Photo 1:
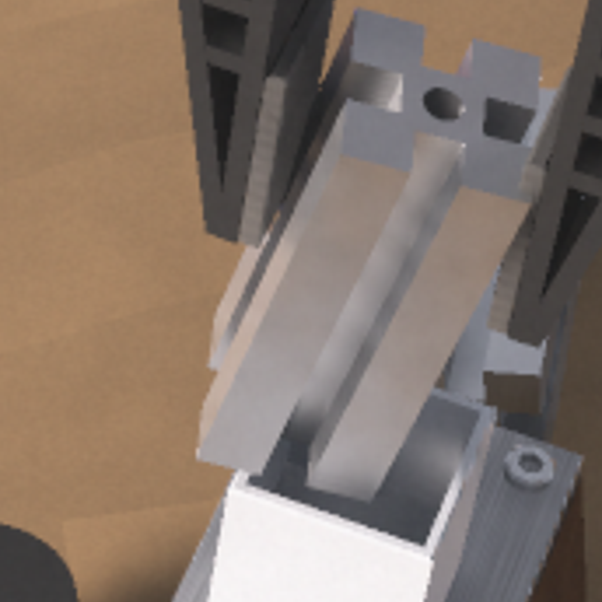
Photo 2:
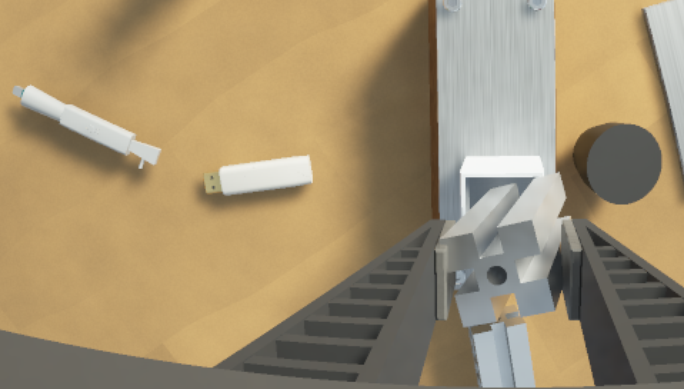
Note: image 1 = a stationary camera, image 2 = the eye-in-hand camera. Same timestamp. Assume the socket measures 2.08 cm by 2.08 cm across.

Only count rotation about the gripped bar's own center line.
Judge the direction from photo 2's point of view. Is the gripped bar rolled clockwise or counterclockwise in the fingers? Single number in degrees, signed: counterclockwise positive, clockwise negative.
15
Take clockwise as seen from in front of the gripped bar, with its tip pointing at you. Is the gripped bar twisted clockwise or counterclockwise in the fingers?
Clockwise
